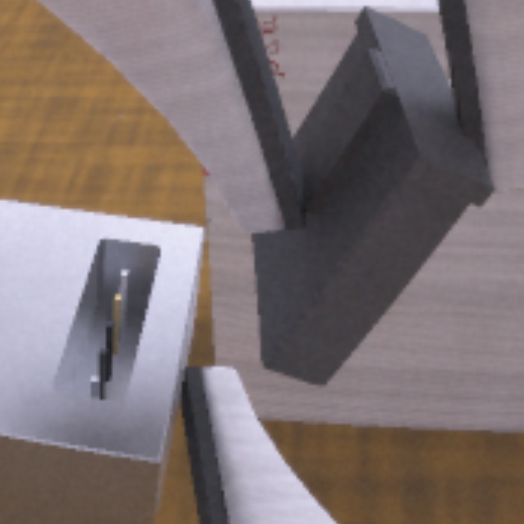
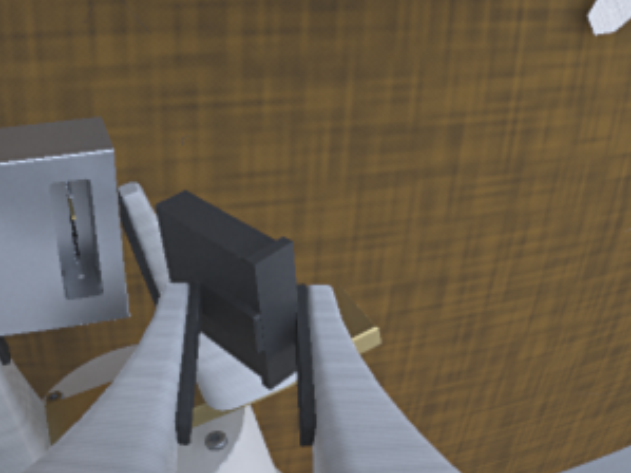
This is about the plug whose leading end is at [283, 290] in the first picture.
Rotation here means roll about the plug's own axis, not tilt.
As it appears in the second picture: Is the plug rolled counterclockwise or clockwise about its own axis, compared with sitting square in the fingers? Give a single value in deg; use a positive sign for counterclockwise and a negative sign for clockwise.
9
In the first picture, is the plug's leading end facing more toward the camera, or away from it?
Away
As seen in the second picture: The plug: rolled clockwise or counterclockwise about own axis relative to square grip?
Counterclockwise
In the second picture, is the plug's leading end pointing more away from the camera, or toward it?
Away
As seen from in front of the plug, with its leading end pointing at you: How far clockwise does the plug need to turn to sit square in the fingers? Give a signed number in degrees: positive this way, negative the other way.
-9
